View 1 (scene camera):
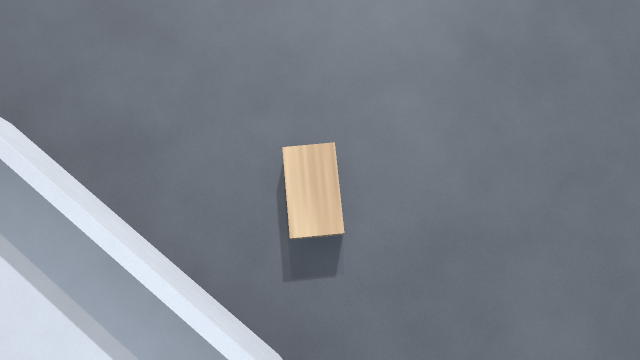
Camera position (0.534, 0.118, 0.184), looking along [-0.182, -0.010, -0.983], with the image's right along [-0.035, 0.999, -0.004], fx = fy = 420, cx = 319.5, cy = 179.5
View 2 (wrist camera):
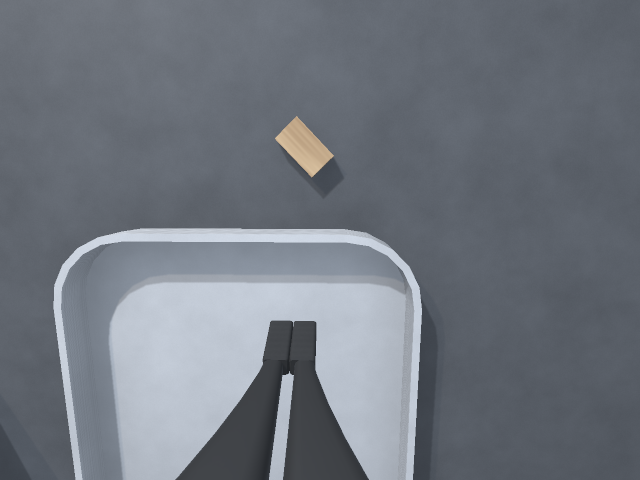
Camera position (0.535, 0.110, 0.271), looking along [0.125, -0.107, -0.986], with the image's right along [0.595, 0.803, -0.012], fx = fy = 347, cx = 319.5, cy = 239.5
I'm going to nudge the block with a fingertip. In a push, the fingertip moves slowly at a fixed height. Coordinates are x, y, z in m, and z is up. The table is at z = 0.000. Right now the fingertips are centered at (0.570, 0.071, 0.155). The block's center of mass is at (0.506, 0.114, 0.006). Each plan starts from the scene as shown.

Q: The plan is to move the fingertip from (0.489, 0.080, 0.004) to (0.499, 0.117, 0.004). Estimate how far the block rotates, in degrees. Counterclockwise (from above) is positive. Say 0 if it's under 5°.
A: -47

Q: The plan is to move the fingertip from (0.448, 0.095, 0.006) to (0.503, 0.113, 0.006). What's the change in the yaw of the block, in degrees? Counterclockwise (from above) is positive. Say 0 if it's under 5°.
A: 0
